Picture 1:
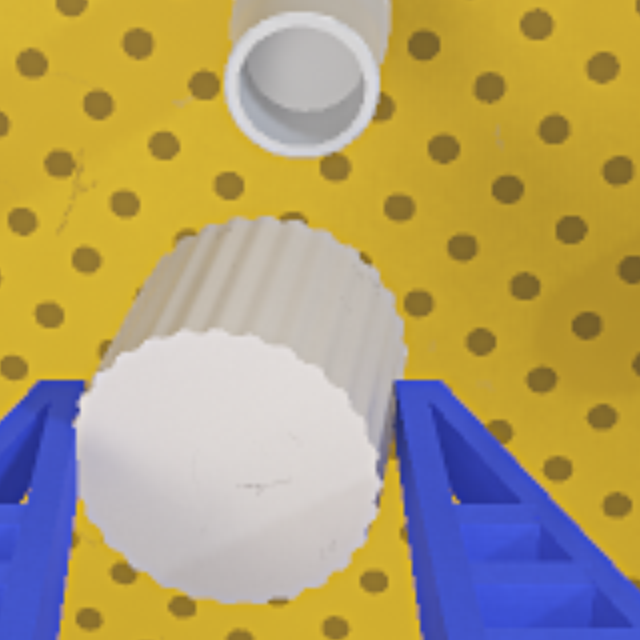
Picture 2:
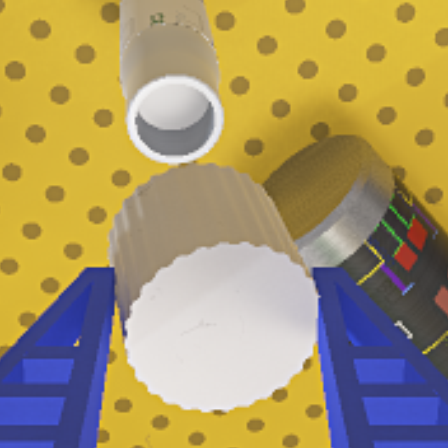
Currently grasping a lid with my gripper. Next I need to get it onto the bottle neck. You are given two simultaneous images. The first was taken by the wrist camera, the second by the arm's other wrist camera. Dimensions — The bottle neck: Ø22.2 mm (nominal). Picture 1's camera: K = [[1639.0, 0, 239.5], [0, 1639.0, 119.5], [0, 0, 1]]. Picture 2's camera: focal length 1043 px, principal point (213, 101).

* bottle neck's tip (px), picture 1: (301, 87)
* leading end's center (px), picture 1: (269, 342)
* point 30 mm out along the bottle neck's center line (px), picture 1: (289, 167)
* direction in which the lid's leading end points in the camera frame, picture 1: [0.19, -0.34, 0.92]
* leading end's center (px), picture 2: (195, 241)
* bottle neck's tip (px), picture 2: (175, 120)
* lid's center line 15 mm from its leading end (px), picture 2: (211, 290)
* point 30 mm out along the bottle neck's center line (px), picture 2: (182, 181)
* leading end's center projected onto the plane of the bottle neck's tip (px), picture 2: (176, 95)
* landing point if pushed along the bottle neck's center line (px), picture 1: (298, 127)
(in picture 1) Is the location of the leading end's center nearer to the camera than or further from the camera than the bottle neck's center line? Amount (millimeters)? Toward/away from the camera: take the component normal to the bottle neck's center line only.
6.2 mm further
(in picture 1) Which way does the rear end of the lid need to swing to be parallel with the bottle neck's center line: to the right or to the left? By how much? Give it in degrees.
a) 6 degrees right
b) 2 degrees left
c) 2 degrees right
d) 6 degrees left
a
